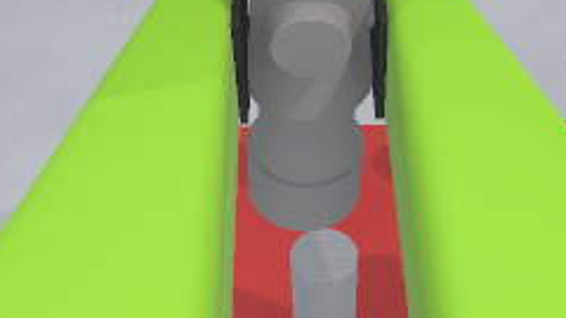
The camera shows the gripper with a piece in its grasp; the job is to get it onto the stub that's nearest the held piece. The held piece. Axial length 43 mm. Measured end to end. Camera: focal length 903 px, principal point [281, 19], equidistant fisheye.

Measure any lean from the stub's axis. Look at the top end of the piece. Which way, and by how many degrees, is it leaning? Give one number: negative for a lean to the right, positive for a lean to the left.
-3°
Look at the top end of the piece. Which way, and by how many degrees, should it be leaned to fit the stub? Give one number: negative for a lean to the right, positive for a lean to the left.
+3°
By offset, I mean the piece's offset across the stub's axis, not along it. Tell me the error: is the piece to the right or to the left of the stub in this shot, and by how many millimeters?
To the left, 2.6 millimeters
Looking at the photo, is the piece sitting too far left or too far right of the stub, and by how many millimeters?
Too far left, 2.6 mm
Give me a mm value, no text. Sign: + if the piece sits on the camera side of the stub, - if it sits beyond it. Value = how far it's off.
-3.9
